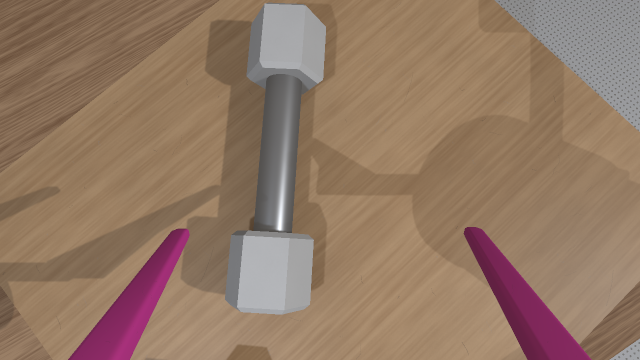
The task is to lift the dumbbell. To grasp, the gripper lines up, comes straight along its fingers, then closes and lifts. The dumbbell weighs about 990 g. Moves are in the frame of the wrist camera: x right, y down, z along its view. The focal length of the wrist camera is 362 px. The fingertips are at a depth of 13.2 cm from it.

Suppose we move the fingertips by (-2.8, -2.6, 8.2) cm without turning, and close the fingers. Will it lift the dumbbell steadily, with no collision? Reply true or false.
false
